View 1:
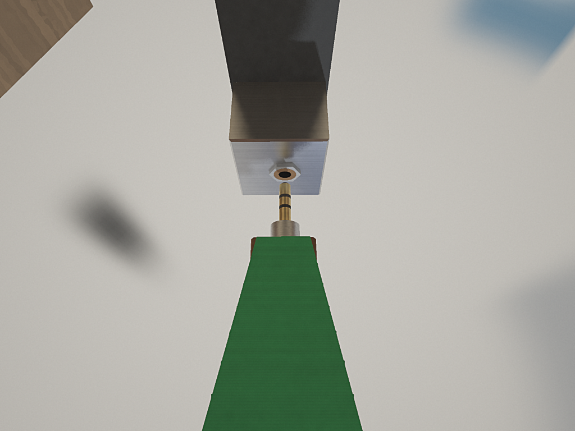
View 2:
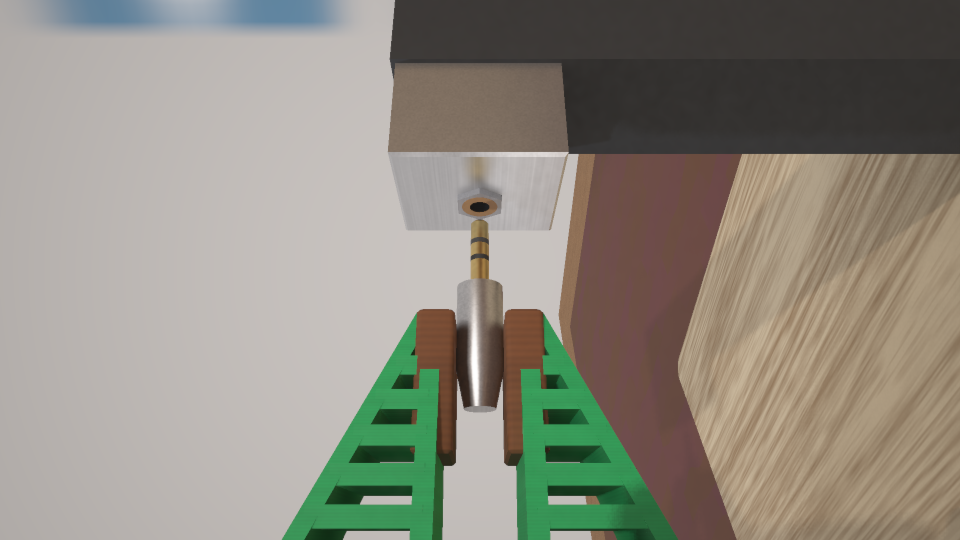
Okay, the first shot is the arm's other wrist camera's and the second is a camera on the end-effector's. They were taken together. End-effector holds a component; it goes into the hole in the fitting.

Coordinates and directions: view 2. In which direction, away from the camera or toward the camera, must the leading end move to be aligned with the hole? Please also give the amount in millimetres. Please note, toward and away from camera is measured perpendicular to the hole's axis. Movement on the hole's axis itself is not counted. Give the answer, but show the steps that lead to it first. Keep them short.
View 2: leading end at [479, 222], hole at [479, 207]
View 1: leading end at [284, 184], hole at [284, 174]
Let g be the gap along the axis, d the offset away from view 2's camera, and s the offset to the right in view 2
s ≈ 0.0 mm
In view 2 it looks 3.0 mm out along the axis: 0.85 g + 0.52 d = 3.0
In view 1 it looks 0.0 mm across the axis (right is positive): 1.0 d - 0.01 s = 0.0
Solving: g = 3.5 mm, d = 0.0 mm
Answer: 0.0 mm
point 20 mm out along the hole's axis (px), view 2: [479, 300]
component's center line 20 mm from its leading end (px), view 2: [479, 318]
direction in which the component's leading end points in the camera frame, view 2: [0.00, -0.90, 0.43]
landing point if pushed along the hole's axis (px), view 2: [479, 207]
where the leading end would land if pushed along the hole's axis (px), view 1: [284, 174]
